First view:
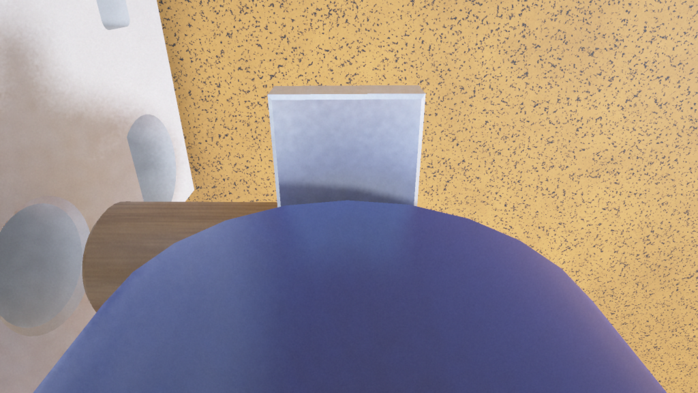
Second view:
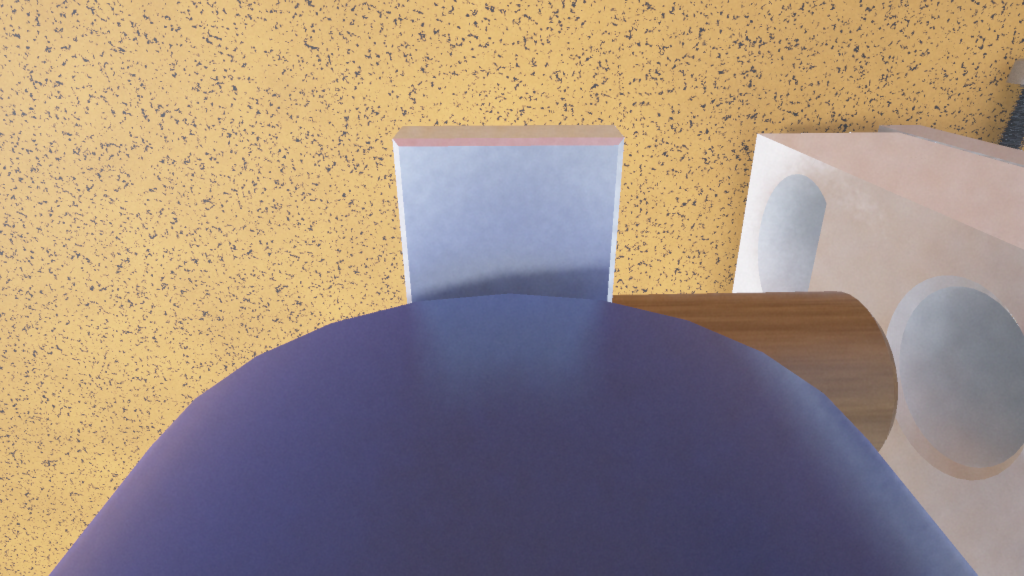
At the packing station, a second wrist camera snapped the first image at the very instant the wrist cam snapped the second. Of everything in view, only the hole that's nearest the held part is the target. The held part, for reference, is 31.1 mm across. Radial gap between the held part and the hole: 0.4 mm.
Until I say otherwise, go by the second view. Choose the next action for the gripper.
Shift the held part 1 mm toward the viewer. Then guide it straight in.
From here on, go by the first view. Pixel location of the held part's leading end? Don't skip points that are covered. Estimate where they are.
(116, 260)
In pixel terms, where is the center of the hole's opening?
(49, 264)
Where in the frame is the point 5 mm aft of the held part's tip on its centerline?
(134, 260)
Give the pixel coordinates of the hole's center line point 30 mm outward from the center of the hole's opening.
(162, 264)
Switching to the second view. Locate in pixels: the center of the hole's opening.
(947, 375)
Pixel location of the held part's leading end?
(848, 376)
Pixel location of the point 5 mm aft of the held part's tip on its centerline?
(821, 377)
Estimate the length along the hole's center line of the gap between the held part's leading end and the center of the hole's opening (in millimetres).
17
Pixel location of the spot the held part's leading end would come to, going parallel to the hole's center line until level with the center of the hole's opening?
(942, 374)
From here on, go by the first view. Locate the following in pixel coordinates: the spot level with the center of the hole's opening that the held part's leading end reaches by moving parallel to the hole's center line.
(51, 259)
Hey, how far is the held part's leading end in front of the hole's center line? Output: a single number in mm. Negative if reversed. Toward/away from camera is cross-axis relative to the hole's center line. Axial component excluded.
-1
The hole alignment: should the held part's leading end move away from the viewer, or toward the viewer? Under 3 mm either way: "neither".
neither
